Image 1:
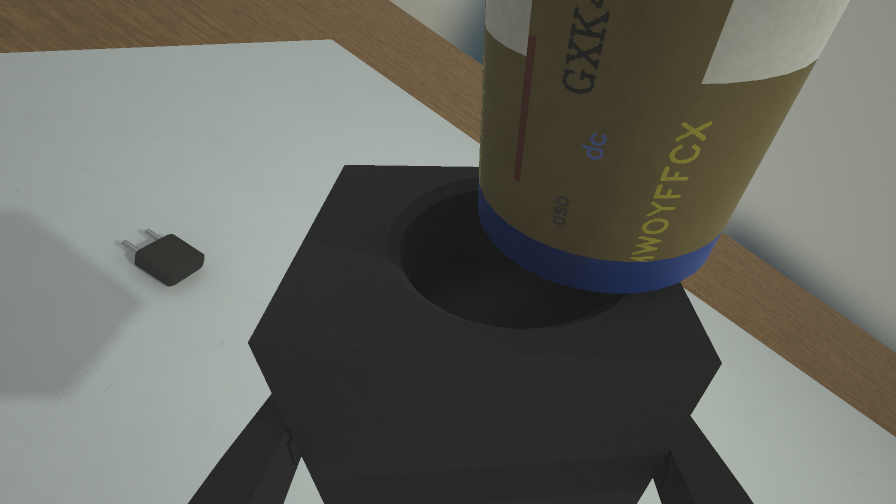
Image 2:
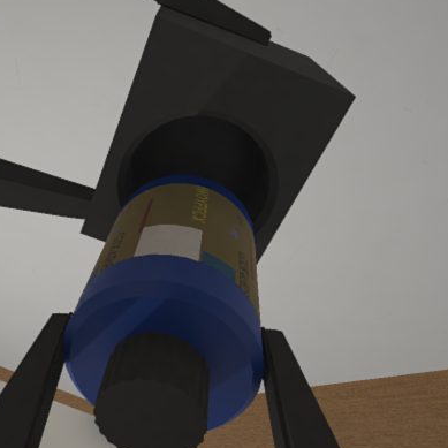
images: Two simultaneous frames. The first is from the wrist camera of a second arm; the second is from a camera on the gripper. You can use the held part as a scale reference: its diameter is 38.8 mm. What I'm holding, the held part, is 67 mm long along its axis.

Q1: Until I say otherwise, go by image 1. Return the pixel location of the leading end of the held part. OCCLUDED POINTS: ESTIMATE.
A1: (587, 217)
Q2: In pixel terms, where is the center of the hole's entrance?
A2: (510, 235)
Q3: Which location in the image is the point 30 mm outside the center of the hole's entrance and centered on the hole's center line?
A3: (526, 58)
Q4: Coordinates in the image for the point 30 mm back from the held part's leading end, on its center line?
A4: (635, 35)
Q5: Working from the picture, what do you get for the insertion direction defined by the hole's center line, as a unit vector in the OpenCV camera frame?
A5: [0.02, 0.78, 0.62]
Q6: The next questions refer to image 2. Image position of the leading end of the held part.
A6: (183, 236)
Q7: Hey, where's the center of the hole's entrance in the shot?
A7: (196, 189)
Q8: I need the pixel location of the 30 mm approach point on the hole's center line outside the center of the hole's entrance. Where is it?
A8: (198, 244)
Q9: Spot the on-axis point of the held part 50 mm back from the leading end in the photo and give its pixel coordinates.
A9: (161, 353)
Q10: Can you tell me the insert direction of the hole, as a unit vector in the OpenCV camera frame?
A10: [0.09, -0.50, 0.86]
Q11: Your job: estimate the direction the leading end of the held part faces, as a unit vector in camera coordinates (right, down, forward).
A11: [0.17, -0.48, 0.86]
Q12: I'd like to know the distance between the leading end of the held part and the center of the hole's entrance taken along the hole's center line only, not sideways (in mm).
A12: 3.0 mm
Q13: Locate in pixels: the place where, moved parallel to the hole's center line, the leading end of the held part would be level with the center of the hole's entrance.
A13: (183, 231)
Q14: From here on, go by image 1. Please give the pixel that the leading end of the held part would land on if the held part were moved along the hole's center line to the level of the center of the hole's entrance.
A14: (584, 231)
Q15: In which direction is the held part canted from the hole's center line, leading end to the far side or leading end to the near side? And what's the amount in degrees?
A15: Far side, 5°
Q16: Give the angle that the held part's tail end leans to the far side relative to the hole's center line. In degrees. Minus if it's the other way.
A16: -5
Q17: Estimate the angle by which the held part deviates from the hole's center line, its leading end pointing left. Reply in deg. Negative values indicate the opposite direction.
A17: 1
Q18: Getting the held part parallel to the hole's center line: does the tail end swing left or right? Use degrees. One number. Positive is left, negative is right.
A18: 1
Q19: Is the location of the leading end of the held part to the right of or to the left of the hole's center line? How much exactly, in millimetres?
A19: Right, 12.8 mm
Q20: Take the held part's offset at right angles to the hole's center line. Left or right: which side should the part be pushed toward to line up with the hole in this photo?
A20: left
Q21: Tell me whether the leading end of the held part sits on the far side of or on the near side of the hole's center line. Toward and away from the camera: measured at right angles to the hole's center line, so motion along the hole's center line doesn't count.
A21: Far side
